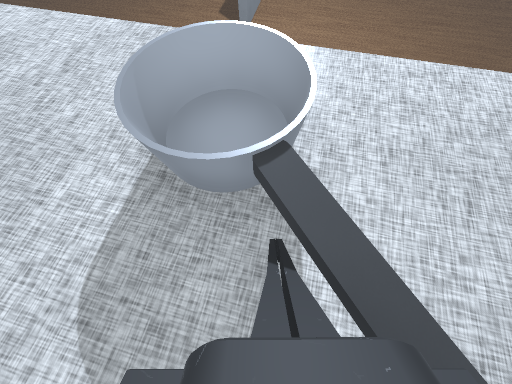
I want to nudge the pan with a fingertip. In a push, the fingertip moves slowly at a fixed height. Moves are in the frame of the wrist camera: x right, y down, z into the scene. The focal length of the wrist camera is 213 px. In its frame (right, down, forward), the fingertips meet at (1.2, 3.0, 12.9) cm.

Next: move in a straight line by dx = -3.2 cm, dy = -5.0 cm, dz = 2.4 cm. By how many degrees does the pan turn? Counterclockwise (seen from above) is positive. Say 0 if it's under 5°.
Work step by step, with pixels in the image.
The push goes from (275, 241) to (227, 164).
In the image, it goes mostly up.
The center of mass is at (230, 124). Projected to the push's height, it's at (231, 131).
The push's line passes left of the center of mass.
Pushing up, left of the center of mass, turns it clockwise.
Answer: -9

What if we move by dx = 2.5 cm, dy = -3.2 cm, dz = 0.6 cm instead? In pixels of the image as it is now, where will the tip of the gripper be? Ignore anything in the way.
(313, 188)

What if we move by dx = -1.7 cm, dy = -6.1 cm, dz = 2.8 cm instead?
(248, 149)
